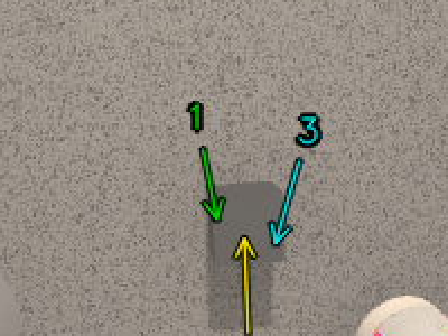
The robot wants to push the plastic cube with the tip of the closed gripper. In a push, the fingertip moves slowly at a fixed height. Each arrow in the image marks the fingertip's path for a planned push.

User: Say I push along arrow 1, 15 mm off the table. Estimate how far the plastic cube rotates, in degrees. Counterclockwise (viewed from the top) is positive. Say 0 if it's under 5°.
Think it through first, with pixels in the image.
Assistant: The push goes from (202, 148) to (216, 218).
In the image, it goes mostly down.
The center of mass is at (244, 222).
The push's line passes left of the center of mass.
Pushing down, left of the center of mass, turns it counterclockwise.
Answer: 21
